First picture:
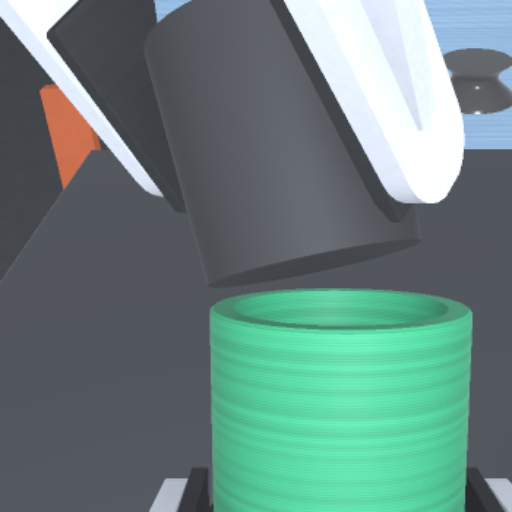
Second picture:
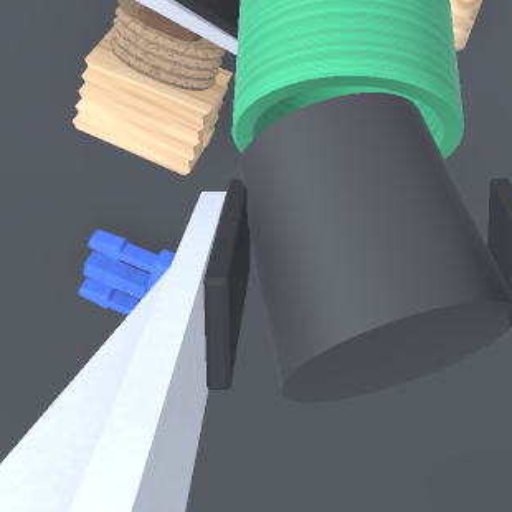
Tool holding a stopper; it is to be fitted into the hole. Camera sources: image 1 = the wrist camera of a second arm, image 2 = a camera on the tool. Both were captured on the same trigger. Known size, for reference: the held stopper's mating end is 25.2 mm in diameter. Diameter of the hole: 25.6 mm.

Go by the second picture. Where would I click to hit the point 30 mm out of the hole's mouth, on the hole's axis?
(353, 367)

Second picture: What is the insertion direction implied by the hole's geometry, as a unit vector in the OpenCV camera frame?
[0.00, -0.81, 0.59]

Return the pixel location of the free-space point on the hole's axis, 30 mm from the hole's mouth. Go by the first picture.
(342, 42)

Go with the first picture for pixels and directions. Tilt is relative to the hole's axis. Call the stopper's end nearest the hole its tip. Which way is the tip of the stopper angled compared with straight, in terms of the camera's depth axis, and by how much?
Toward the camera, 11°

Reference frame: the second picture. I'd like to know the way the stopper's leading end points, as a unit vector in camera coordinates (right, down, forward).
[-0.28, -0.78, 0.56]

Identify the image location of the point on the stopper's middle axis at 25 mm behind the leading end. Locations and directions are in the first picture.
(267, 40)

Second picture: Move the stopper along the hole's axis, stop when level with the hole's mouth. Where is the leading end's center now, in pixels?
(330, 107)

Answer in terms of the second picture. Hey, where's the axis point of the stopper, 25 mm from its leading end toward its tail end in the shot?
(398, 345)

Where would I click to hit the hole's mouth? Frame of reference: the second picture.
(347, 137)

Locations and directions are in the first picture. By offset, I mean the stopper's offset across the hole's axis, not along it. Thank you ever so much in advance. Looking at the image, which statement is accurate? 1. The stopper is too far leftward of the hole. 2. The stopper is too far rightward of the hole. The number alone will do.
1

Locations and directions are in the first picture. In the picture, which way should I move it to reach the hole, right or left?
right

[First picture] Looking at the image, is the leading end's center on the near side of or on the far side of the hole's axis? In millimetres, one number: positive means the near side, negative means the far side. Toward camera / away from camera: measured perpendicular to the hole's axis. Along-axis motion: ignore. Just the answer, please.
8

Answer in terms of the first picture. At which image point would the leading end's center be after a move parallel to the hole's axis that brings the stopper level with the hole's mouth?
(314, 316)

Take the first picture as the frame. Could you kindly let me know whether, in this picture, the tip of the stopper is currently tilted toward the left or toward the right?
The tip is tilted toward the right.

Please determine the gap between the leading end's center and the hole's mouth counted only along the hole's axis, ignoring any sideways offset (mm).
6 mm

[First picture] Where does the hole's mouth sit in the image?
(339, 305)

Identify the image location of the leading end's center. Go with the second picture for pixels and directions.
(331, 147)

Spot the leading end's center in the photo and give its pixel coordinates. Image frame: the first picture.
(314, 264)

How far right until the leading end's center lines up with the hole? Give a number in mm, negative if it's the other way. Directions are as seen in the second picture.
2

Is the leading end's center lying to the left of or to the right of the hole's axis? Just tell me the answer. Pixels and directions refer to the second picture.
left

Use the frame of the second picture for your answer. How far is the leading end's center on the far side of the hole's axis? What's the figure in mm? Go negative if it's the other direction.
-8

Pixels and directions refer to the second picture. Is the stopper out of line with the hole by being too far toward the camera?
Yes

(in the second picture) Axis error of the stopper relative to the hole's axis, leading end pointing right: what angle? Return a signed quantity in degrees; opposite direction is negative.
-16

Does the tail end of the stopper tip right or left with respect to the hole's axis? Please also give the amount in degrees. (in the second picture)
right, 16 degrees
